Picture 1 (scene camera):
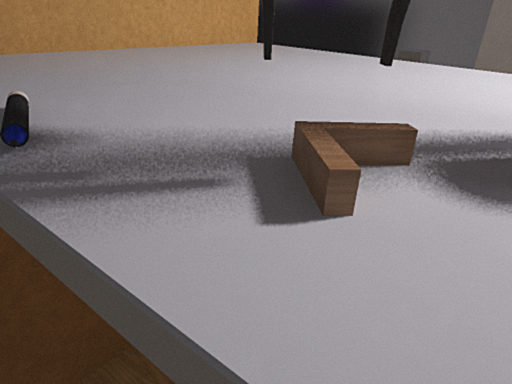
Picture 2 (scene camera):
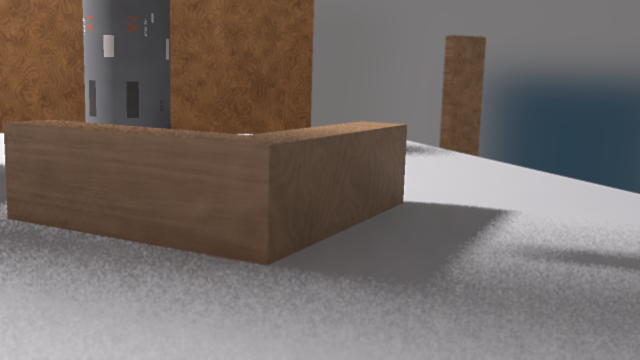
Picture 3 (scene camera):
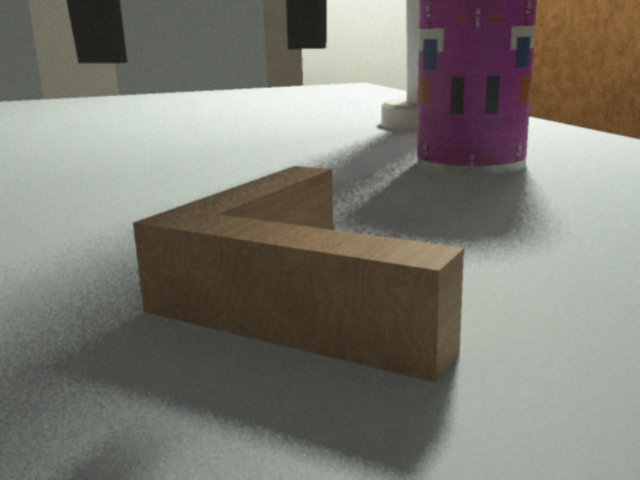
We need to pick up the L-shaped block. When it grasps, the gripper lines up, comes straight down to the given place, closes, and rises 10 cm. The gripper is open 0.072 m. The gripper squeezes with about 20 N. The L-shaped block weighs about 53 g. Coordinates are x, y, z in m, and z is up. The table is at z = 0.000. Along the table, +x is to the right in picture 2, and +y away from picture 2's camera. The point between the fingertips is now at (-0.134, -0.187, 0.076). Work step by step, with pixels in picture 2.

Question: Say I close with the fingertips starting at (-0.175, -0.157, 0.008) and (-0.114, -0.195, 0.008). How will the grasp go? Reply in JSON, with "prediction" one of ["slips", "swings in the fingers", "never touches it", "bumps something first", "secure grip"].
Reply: Open fingertips: (173, 184) and (365, 214)
Their height above the table: 0.008 m
Way in: clear.
The fingers overlap it by 0.021 m from their tips.
Width at the pads: 0.018 m
Once gripped, the pads press on it head-on.
Weight: about 53 g
Center of mass: (239, 178), 0.020 m horizontally from the middle of where it's gripped
The pads can hold that.
Answer: {"prediction": "secure grip"}
